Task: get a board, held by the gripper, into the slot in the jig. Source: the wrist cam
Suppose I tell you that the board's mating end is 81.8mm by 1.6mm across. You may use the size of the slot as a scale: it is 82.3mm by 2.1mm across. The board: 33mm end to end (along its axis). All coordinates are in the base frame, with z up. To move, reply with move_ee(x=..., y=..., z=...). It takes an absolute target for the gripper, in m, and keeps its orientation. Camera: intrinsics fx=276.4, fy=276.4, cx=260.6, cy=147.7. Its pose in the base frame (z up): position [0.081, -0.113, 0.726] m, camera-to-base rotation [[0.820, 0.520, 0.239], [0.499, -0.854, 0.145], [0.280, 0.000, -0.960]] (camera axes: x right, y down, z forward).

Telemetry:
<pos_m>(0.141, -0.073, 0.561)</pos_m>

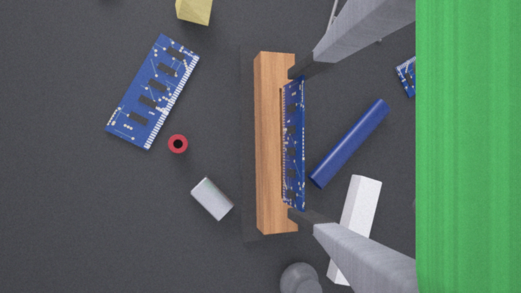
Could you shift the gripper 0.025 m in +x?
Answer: move_ee(x=0.166, y=-0.073, z=0.561)
